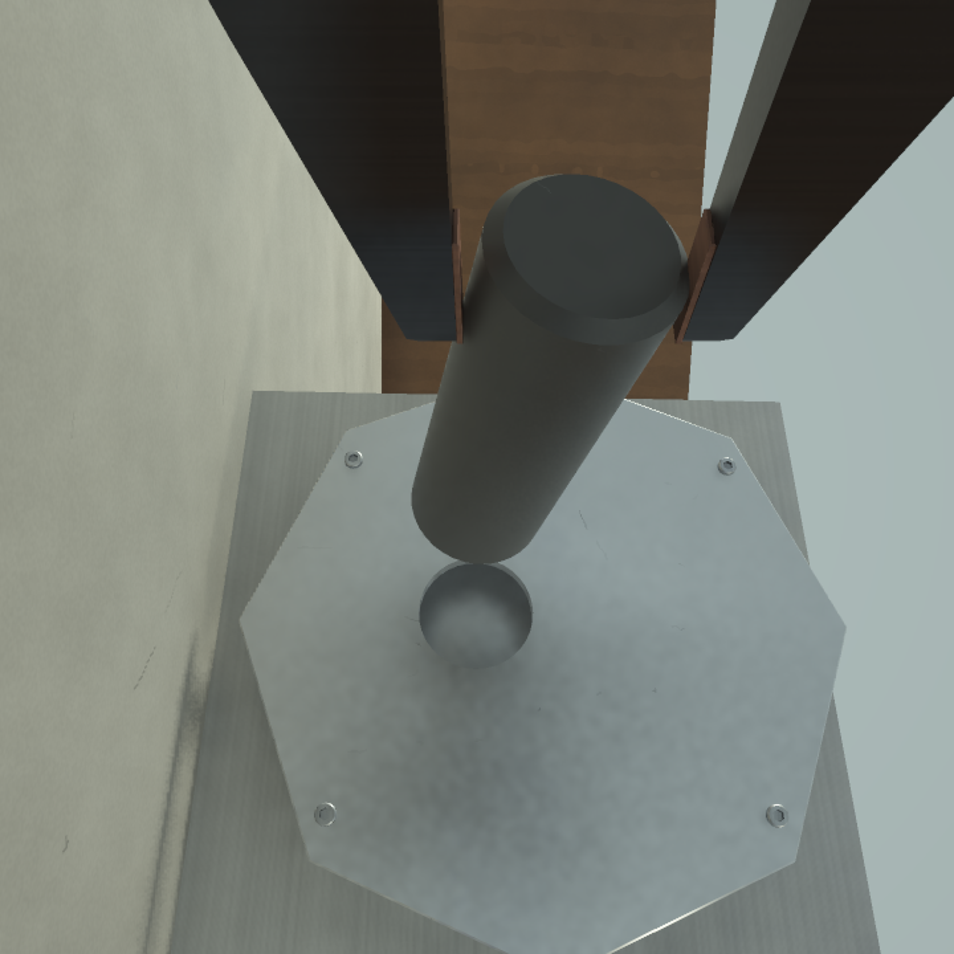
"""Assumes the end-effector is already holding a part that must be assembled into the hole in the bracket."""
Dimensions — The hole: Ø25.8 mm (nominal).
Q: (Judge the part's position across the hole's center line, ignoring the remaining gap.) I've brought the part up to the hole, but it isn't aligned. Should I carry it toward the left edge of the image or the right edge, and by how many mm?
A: The right edge, 2.0 mm

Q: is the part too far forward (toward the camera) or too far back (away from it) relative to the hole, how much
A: too far back, 9.1 mm

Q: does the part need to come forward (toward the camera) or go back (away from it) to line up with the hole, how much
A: forward, 9.1 mm

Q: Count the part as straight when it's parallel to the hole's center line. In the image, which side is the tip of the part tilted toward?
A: Left

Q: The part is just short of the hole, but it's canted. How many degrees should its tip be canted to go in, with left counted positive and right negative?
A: -9°
